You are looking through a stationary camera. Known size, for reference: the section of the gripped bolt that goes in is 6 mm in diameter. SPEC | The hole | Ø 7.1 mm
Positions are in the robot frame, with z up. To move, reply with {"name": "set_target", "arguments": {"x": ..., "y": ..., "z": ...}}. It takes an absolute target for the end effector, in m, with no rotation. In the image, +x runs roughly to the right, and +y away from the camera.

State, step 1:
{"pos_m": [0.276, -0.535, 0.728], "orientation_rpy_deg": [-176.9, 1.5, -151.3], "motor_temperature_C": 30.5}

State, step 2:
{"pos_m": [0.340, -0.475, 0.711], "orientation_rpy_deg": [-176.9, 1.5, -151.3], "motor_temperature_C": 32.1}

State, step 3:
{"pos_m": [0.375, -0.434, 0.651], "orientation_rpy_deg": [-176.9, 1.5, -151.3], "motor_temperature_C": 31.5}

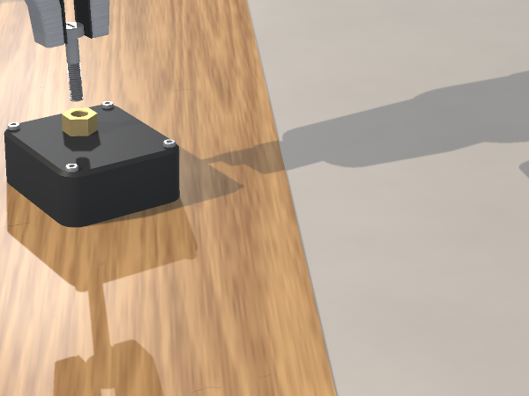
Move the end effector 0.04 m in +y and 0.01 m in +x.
{"name": "set_target", "arguments": {"x": 0.385, "y": -0.394, "z": 0.651}}

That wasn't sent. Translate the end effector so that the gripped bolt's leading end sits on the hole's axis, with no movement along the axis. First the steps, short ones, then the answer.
Now at [0.375, -0.434, 0.651]
Move by [0.001, 0.001, 0.000]
x: 0.375 + 0.001 = 0.376
y: -0.434 + 0.001 = -0.433
z: 0.651 + 0.000 = 0.651
Answer: {"name": "set_target", "arguments": {"x": 0.376, "y": -0.433, "z": 0.651}}

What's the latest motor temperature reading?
31.5 C

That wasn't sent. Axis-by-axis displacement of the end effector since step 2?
[0.035, 0.041, -0.060]
